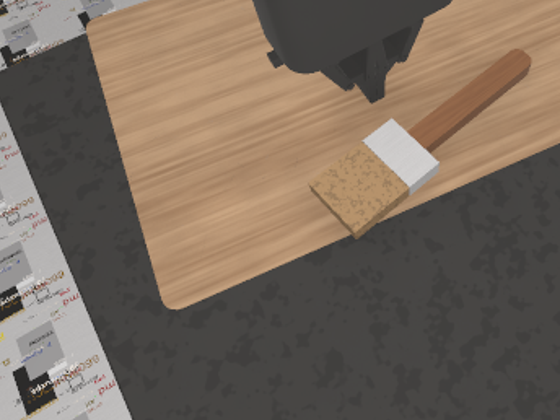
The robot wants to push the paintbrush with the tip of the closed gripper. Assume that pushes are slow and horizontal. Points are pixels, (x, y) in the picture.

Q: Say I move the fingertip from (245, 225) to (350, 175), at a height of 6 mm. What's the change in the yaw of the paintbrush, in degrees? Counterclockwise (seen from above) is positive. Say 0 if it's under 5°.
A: 0
